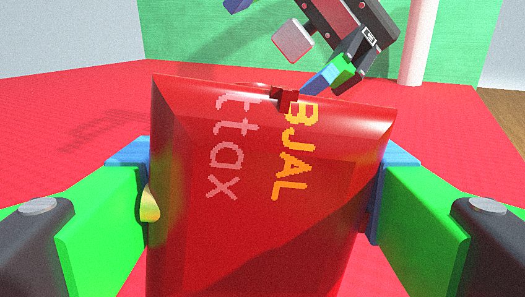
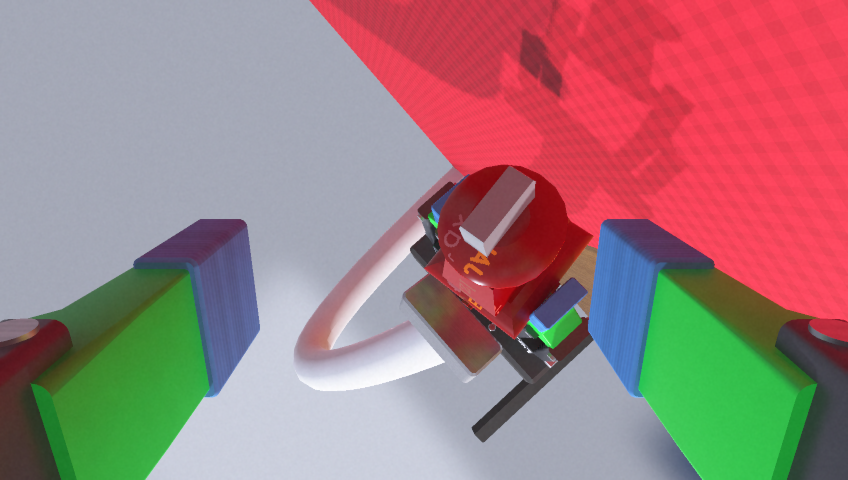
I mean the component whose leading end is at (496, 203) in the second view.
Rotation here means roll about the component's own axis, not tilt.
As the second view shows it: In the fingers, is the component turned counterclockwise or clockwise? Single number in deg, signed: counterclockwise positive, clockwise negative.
9
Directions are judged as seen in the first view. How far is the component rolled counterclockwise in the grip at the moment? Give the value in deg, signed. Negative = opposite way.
-9
